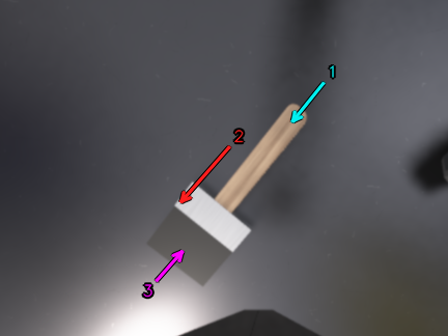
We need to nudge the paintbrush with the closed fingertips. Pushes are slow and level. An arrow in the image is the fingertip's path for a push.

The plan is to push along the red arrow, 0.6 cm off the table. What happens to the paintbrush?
It slides, and turns counterclockwise by about 25° (seen from above).
